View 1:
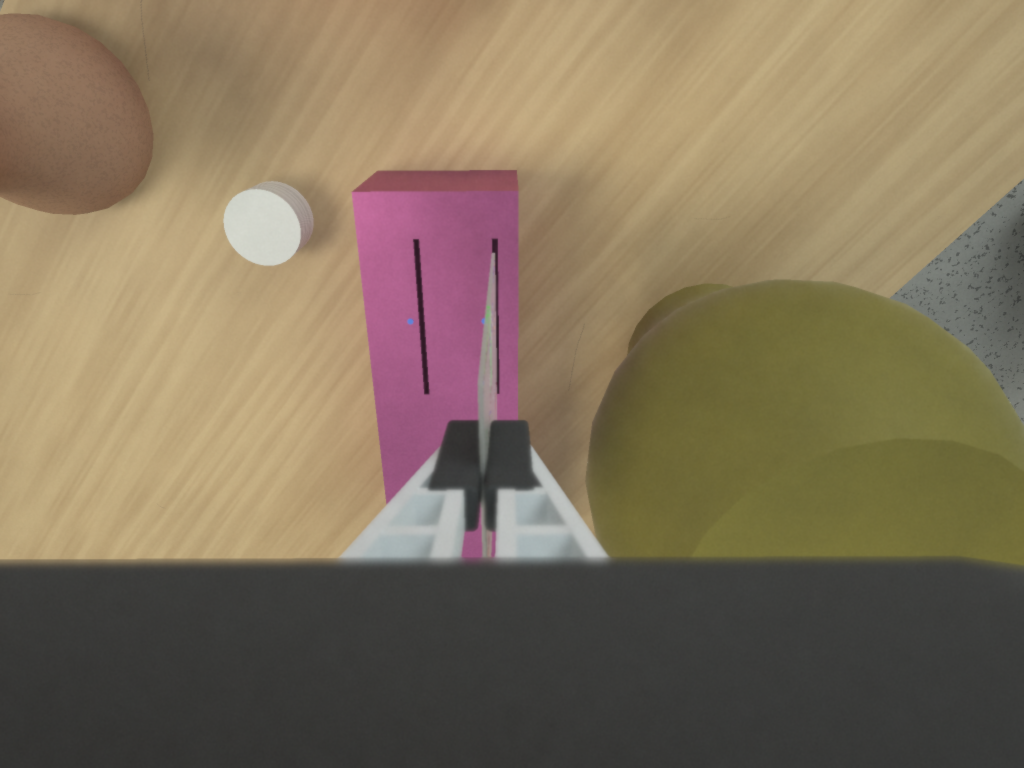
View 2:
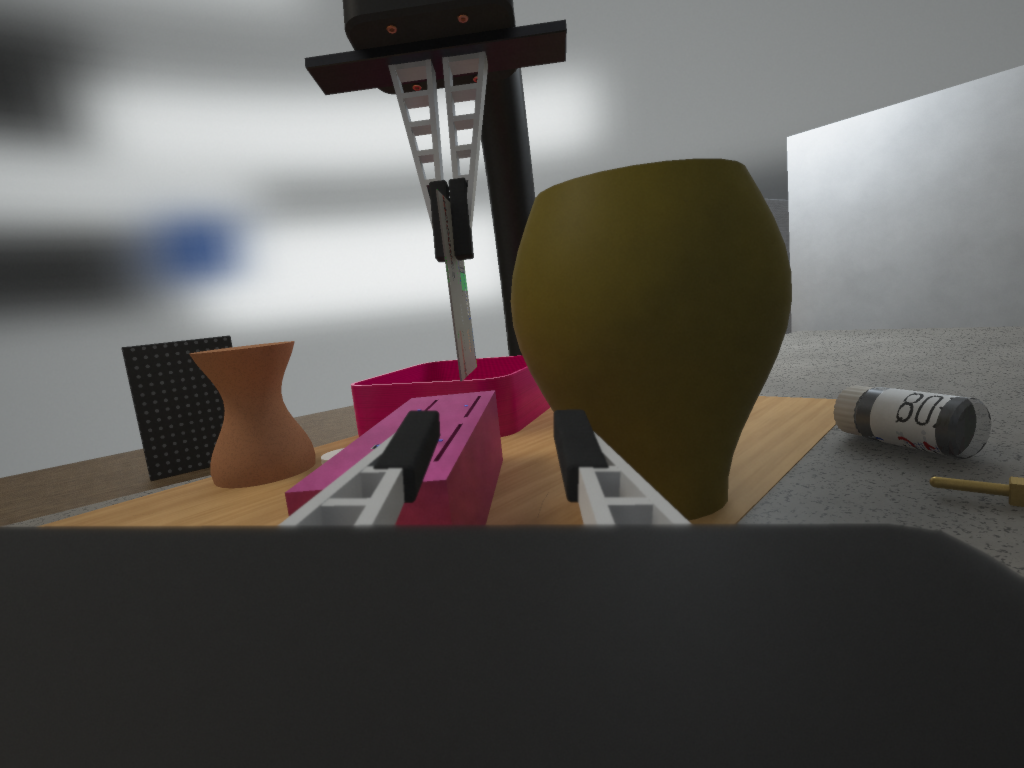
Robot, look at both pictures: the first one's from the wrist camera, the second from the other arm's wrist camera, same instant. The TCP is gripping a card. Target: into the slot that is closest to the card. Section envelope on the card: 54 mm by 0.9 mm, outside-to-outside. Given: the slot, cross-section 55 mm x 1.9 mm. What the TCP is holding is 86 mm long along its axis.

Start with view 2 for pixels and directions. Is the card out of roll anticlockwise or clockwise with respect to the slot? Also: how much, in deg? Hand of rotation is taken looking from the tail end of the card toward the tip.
0 deg
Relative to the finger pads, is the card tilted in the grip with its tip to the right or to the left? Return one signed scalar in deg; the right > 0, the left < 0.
0
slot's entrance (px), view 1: (495,320)
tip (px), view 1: (494,338)
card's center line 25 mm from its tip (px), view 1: (492,373)
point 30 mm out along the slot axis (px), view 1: (494,357)
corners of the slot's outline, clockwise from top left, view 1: (491,240), (497,240), (499,392), (494,392)
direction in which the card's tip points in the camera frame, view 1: [0.01, -0.45, 0.89]
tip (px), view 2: (469,373)
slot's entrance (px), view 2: (473,405)
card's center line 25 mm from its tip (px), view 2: (463,325)
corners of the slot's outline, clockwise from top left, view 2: (478,396), (481,395), (467,416), (463,417)
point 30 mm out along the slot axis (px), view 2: (466,348)
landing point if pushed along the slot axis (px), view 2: (473,405)
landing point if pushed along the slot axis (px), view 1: (495,319)
